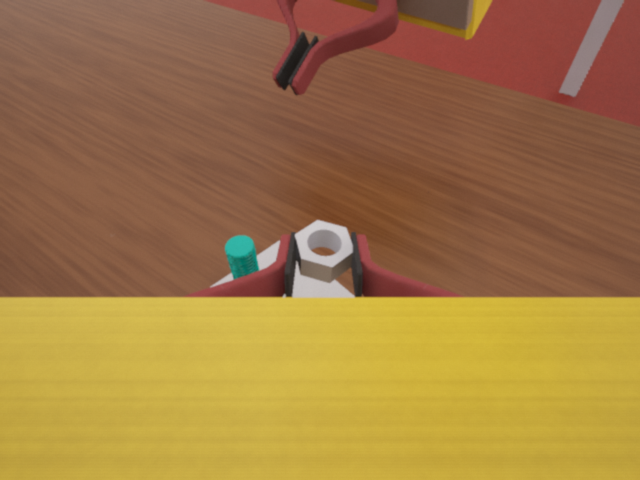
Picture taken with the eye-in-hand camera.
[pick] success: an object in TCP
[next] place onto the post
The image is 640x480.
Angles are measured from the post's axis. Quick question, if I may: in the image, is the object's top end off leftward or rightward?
It is off 4° rightward.
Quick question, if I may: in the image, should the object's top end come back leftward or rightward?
It should come back 4° leftward.
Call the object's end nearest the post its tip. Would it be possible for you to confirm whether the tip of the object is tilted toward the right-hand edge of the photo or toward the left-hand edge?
It is tilted toward the left-hand edge.
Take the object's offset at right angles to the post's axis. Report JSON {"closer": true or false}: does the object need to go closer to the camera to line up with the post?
{"closer": false}
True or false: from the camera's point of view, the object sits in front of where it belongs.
True
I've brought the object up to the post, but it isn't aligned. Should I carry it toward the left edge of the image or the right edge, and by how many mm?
The left edge, 26 mm
